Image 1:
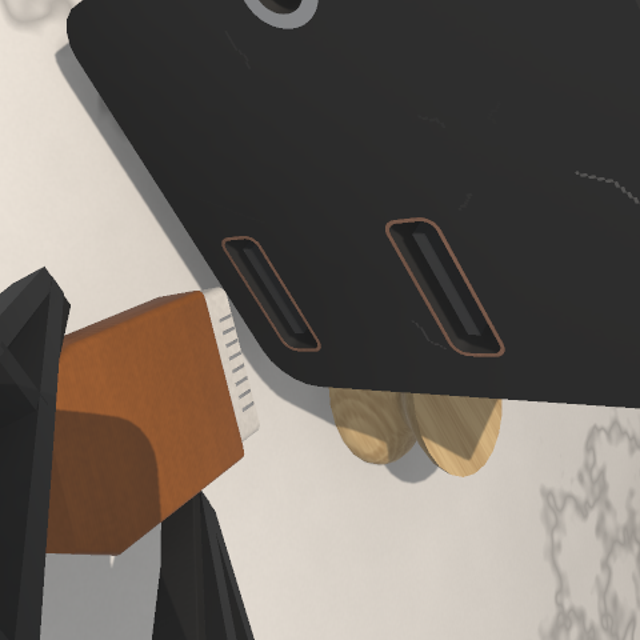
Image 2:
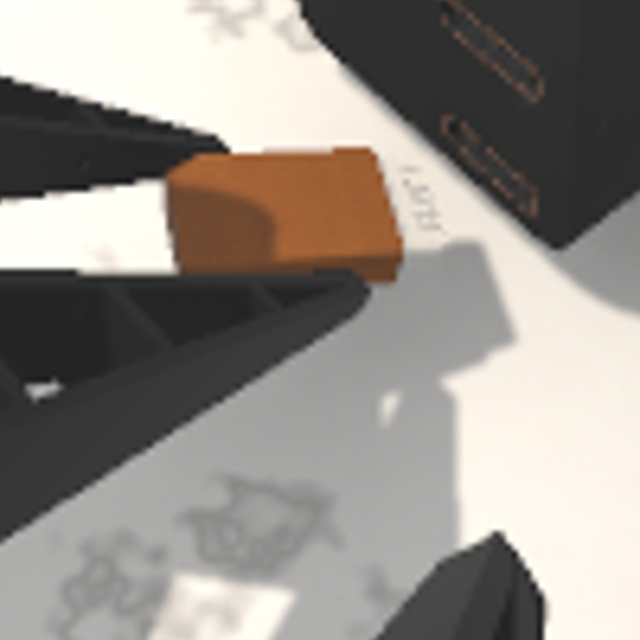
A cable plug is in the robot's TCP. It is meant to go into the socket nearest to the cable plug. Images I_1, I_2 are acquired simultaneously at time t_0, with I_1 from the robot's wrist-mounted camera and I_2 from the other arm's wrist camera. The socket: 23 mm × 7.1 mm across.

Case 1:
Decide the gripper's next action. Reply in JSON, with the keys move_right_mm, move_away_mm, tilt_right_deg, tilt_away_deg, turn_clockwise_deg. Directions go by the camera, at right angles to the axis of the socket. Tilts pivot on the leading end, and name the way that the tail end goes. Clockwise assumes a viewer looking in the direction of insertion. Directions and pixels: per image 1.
{"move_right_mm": -0.3, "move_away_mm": -0.2, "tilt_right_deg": 13, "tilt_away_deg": 28, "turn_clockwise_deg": 0}
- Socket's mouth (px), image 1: (271, 295)
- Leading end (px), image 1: (226, 359)
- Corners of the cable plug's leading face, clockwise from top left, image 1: (191, 291), (225, 285), (262, 431), (227, 433)
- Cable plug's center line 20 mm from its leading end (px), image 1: (153, 402)
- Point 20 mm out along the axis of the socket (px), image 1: (205, 384)
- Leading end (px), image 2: (428, 211)
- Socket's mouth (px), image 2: (490, 165)
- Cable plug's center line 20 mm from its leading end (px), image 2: (315, 218)
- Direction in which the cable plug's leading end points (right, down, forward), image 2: [0.92, -0.04, 0.39]
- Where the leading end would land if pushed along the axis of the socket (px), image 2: (491, 166)
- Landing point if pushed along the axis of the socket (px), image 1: (272, 296)
